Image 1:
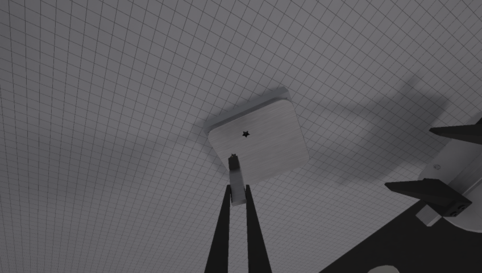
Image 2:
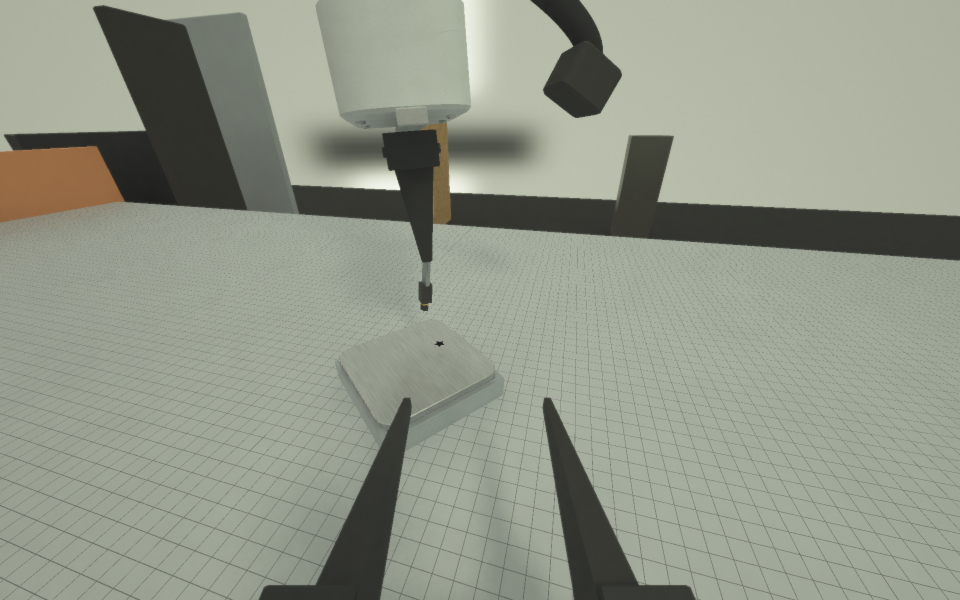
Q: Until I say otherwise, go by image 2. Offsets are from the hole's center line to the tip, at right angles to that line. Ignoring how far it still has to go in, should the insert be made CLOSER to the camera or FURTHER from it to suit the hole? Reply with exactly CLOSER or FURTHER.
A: CLOSER
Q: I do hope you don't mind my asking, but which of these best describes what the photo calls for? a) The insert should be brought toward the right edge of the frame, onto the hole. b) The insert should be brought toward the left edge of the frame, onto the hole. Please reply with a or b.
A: a
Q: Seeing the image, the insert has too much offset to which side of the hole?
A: The left
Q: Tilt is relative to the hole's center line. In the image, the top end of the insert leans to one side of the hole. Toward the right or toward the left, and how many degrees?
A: Toward the right, 7°
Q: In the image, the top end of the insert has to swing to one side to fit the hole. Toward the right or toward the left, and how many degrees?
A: Toward the left, 7°
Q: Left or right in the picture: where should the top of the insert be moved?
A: Left
